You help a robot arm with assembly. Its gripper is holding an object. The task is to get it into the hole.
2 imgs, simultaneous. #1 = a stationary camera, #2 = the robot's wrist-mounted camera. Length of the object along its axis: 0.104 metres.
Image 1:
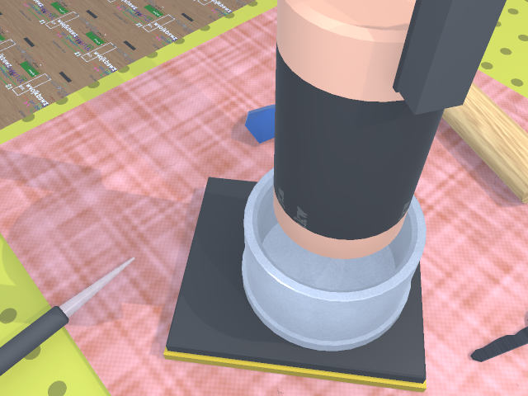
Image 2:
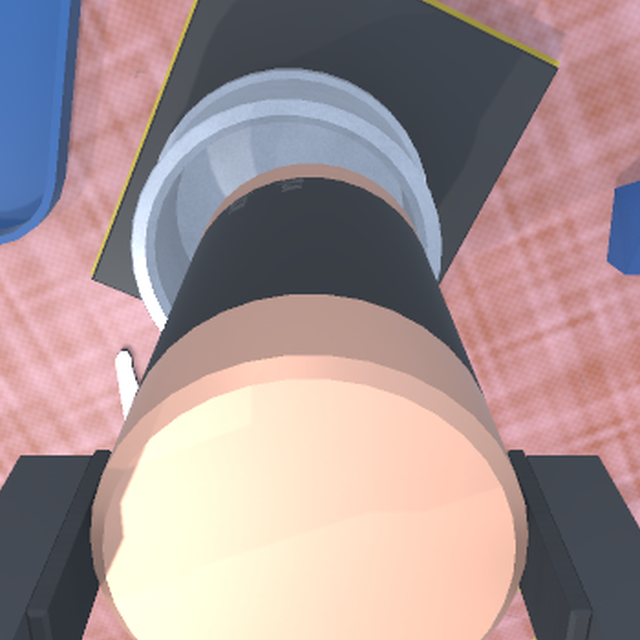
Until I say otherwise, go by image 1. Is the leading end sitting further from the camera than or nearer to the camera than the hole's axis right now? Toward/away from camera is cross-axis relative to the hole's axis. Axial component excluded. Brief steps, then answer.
Image 1: leading end at [338, 205], hole at [334, 218]
Image 2: leading end at [310, 272], hole at [286, 257]
Let g be the gap along the axis, d the offset away from image 1's camera, and s the offset to the right in image 1
s ≈ 0.5 mm
In image 1 it looks 5.7 mm out along the axis: 0.59 g + 0.81 d = 5.7
In image 2 it looks 6.0 mm across the axis (right is positive): 0.91 d - 0.42 s = 6.0
Solving: g = 0.3 mm, d = 6.8 mm
Answer: further
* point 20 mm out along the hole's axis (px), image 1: [340, 188]
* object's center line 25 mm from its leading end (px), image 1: [345, 166]
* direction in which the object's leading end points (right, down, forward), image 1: [0.00, 0.61, 0.79]
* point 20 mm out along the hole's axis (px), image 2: [283, 287]
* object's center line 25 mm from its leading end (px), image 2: [309, 313]
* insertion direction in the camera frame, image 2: [0.00, -0.37, 0.93]
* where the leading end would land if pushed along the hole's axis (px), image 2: [310, 272]
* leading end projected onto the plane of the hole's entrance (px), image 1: [338, 205]
